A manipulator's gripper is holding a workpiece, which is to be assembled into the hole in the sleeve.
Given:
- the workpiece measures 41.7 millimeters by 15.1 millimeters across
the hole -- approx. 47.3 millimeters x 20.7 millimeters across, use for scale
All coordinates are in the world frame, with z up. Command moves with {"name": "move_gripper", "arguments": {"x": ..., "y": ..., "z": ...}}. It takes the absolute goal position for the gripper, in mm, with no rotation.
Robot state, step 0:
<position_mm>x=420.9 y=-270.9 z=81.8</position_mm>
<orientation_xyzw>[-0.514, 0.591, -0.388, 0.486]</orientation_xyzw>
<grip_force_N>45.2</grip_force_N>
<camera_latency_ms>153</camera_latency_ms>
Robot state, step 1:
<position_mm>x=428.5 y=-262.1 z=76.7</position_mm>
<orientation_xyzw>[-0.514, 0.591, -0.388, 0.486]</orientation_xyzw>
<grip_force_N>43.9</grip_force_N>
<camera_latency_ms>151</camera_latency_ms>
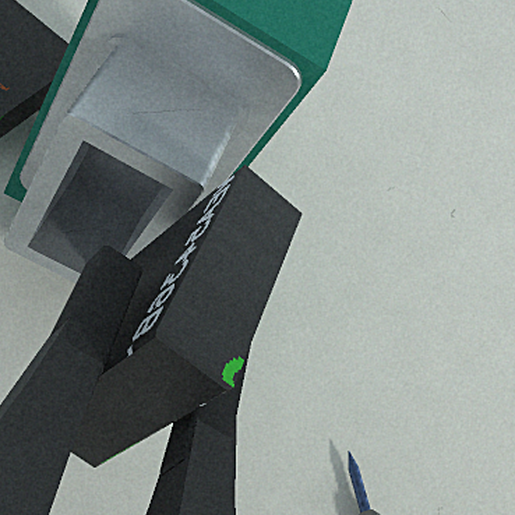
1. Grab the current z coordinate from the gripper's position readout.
76.7 mm
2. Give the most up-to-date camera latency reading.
151 ms
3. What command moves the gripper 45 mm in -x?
{"name": "move_gripper", "arguments": {"x": 383.5, "y": -262.1, "z": 76.7}}
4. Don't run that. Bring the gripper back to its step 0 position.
{"name": "move_gripper", "arguments": {"x": 420.9, "y": -270.9, "z": 81.8}}
